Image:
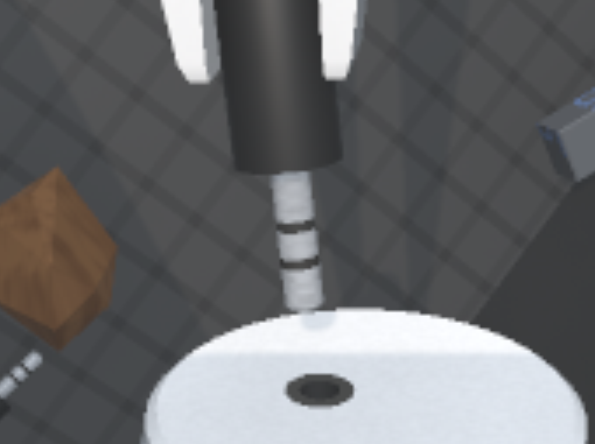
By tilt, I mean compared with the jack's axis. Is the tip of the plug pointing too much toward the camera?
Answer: Yes
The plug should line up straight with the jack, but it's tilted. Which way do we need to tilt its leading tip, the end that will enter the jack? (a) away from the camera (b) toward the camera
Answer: a
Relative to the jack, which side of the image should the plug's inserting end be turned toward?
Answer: Left
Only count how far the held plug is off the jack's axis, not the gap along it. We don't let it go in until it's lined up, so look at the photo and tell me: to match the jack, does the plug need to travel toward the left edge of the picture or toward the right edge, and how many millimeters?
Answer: Toward the right edge, 1.4 mm
